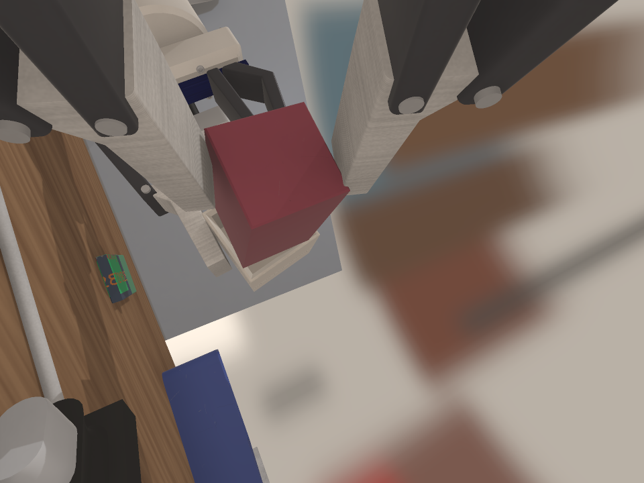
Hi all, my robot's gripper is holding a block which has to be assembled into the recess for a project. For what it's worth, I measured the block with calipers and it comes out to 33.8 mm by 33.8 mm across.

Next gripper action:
Tilt the block's rear end 5.9° left, pivoting on its tip. Roll it 10.3° counterclockwise, as seen from its rear end. Shift the block 2.8 mm farther from the camera. Then slide it straight in.
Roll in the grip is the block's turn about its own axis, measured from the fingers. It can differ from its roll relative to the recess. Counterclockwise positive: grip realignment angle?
-18.9°
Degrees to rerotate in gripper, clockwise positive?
+18.9°
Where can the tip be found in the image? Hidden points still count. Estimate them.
[261, 222]
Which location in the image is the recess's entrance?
[261, 224]
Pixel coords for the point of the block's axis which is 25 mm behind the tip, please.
[267, 203]
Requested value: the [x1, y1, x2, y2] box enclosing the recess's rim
[210, 178, 311, 273]
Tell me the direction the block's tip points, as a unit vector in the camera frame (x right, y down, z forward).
[-0.26, 0.26, 0.93]
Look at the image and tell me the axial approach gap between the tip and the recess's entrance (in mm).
12.7
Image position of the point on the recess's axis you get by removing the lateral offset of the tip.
[261, 216]
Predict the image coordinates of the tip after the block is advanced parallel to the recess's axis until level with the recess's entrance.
[261, 229]
